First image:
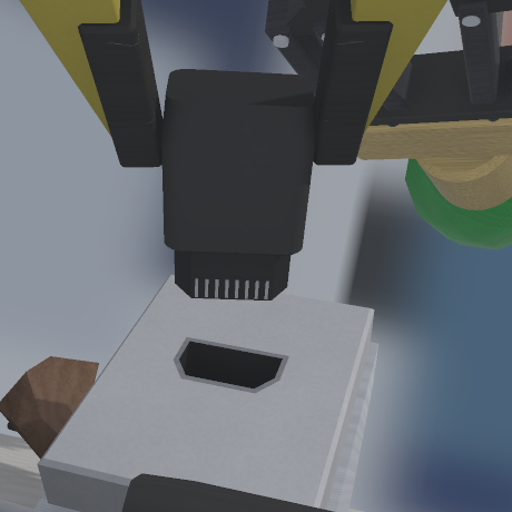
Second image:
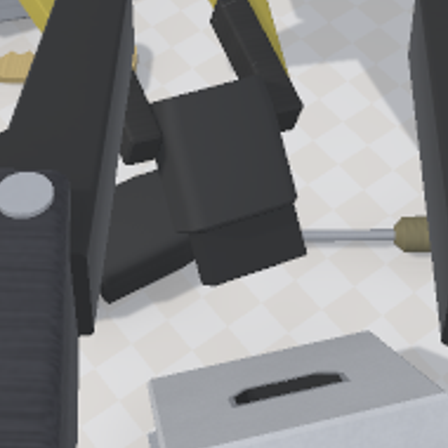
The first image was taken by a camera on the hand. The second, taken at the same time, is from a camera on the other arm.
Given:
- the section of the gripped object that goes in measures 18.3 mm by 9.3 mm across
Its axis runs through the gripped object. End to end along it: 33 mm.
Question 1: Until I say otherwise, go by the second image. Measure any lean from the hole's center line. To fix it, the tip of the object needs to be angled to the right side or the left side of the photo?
It needs to be angled to the left side.
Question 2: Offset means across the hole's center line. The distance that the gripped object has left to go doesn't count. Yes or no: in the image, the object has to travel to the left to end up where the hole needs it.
No
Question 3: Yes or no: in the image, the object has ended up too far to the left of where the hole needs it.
Yes
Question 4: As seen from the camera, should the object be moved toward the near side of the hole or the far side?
near
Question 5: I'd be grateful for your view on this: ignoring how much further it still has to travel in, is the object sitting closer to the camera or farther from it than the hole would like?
farther
